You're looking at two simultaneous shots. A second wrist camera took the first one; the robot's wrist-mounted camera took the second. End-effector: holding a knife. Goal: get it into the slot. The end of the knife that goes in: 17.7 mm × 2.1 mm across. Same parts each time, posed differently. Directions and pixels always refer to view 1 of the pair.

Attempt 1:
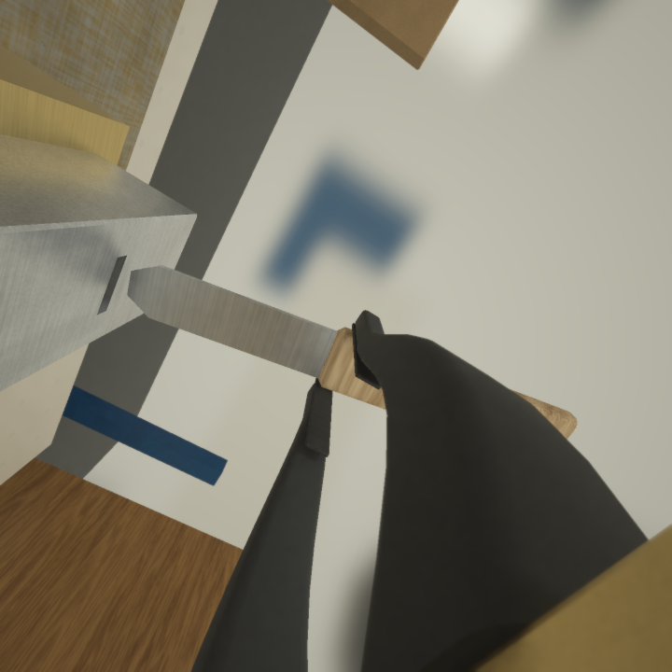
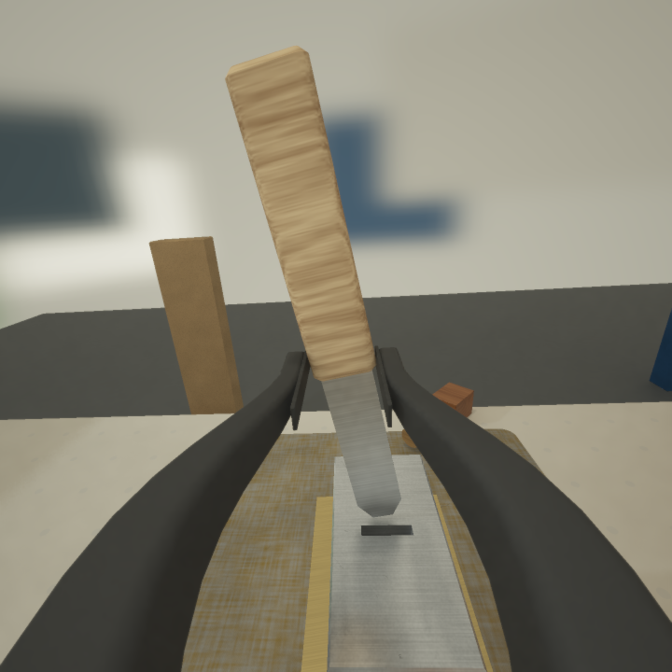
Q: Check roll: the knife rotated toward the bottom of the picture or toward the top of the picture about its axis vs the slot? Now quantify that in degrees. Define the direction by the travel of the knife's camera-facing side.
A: 0°

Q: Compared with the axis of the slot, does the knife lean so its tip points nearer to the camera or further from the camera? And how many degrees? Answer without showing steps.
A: 5° further

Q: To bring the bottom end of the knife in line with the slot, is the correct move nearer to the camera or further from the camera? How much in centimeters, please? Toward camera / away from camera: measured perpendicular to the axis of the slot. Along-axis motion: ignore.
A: 0.4 cm nearer
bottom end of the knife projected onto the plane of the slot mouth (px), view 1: (123,279)
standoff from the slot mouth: 0.2 cm

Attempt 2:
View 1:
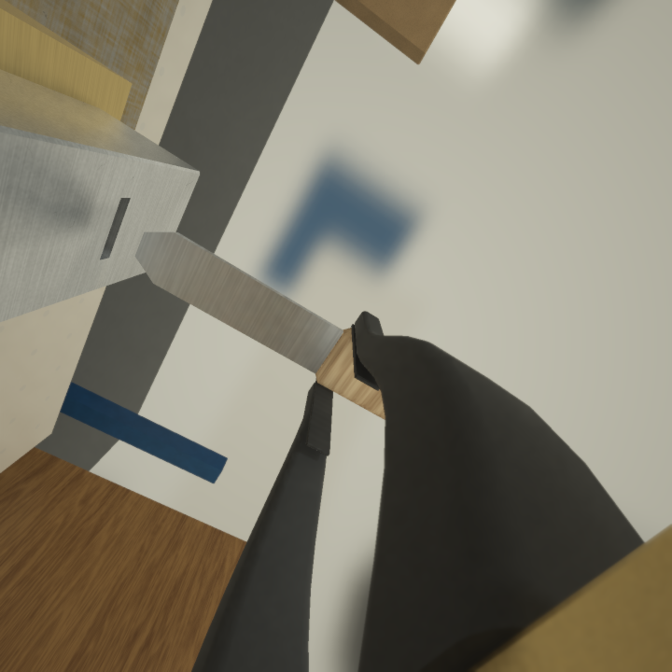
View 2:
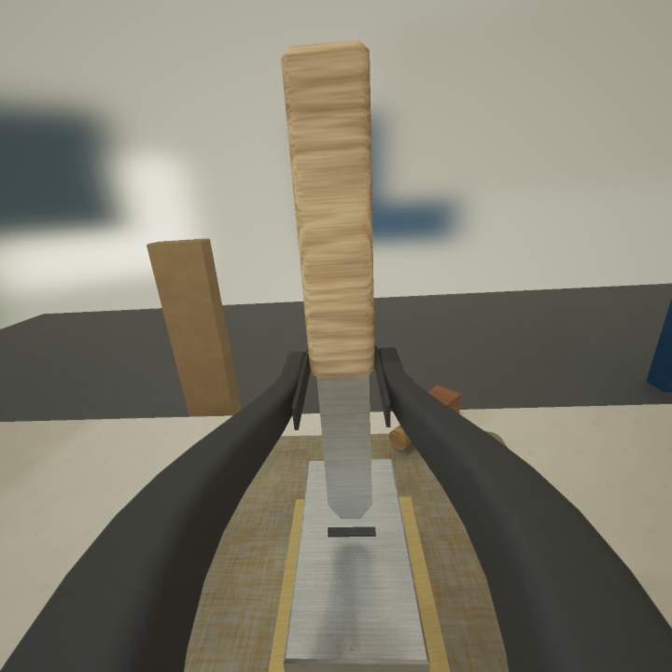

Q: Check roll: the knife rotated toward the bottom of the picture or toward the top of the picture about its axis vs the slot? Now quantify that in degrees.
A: 0°

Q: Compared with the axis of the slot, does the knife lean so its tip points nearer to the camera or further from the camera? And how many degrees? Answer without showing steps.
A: 0°

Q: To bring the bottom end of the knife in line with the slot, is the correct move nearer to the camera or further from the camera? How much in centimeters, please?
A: 0.0 cm
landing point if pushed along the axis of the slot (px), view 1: (114,229)
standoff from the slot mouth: 0.8 cm
